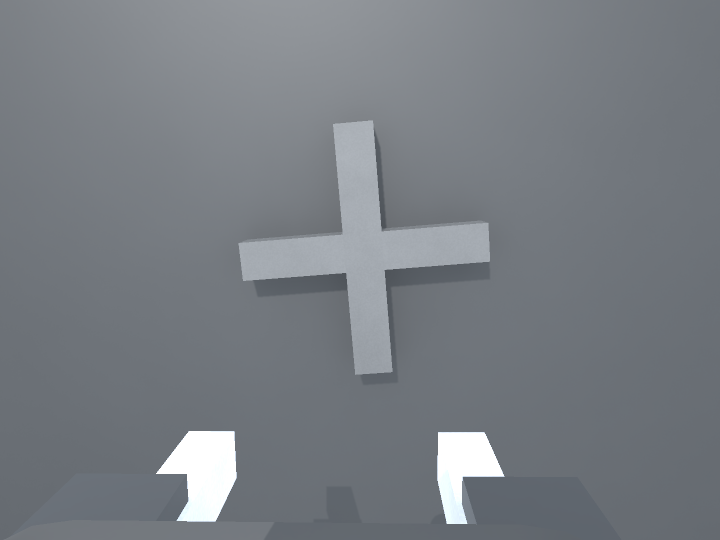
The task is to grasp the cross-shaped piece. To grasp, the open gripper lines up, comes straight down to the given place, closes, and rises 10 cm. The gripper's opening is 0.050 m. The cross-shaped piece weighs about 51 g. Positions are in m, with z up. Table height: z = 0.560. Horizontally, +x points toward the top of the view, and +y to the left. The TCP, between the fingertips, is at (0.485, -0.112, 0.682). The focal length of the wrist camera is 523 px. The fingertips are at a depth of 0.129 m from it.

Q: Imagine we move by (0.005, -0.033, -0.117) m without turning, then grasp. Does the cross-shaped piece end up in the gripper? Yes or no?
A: No

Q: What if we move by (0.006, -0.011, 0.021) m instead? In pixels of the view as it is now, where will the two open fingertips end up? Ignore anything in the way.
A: (258, 478) and (503, 480)

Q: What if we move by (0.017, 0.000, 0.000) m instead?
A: (232, 388) and (439, 388)

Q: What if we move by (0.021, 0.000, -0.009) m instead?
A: (241, 361) and (435, 361)

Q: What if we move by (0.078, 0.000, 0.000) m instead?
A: (222, 131) and (445, 128)

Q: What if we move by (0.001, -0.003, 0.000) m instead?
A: (249, 451) and (451, 452)

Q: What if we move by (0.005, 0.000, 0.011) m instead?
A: (222, 457) and (443, 459)

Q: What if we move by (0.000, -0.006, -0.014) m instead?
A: (269, 428) and (451, 429)

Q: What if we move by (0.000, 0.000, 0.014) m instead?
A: (219, 485) and (445, 487)
